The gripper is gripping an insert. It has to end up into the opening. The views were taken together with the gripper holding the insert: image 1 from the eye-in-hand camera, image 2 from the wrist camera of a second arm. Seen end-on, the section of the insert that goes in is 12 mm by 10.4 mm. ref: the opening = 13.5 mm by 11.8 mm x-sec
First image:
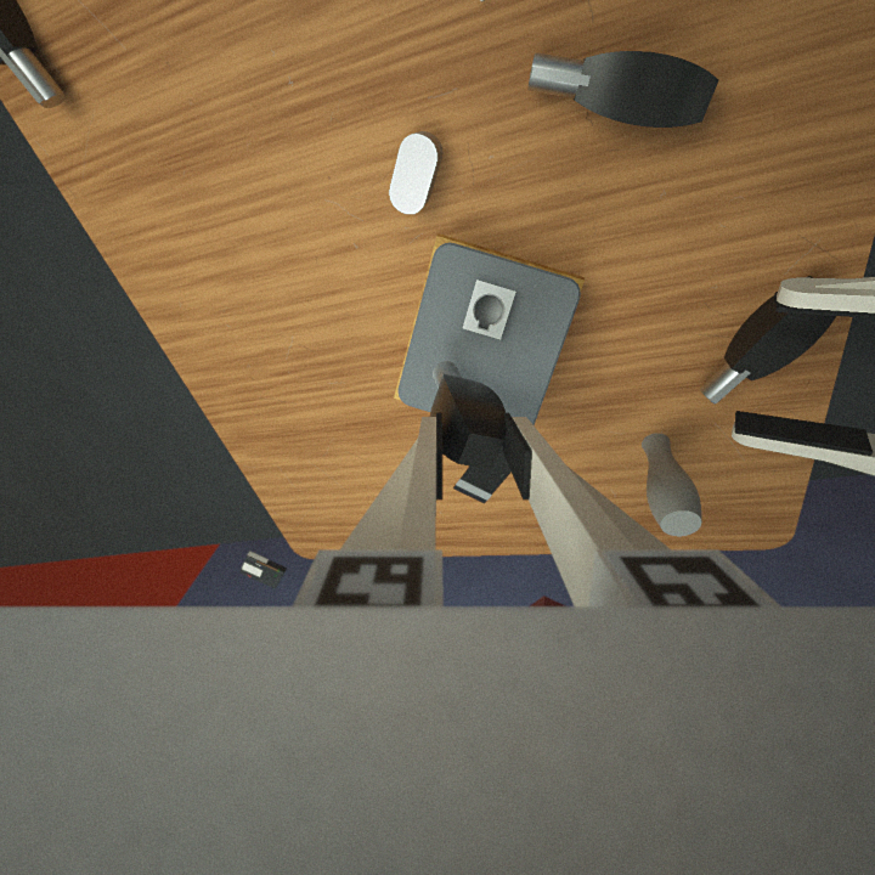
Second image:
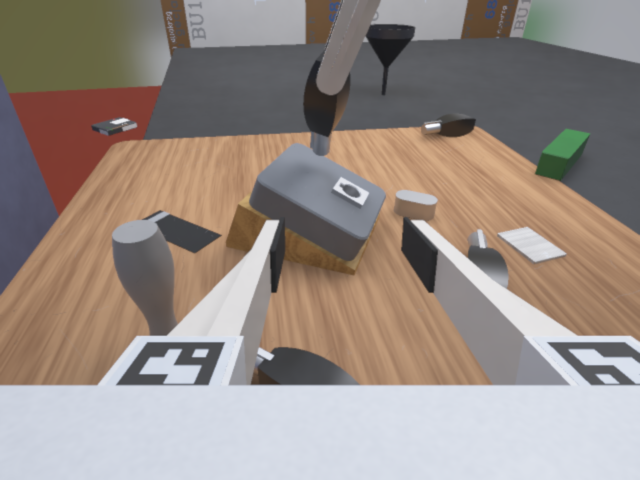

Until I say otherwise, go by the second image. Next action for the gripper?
Tilt the insert's back end 13° right and 17° away from the camera, pivoting on its tip. Shift the insert 27 mm right and 12 mm towards the camera. Then push it straight in.
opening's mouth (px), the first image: (488, 310)
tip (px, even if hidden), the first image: (445, 372)
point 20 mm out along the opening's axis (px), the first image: (490, 310)
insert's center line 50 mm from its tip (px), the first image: (473, 435)
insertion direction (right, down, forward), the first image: [0.08, -0.27, 0.96]
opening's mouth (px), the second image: (351, 190)
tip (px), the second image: (320, 150)
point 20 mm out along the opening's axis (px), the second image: (366, 163)
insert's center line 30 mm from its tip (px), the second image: (325, 108)
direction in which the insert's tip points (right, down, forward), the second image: [-0.07, 0.58, 0.81]
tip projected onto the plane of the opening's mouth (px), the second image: (315, 161)
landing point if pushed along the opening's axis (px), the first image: (446, 369)
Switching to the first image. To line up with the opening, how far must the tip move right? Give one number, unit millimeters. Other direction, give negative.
17
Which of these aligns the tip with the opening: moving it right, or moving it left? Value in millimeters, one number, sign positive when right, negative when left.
17
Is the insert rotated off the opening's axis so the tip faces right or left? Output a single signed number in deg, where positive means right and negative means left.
-14
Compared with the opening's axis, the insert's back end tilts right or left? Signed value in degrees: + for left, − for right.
-14
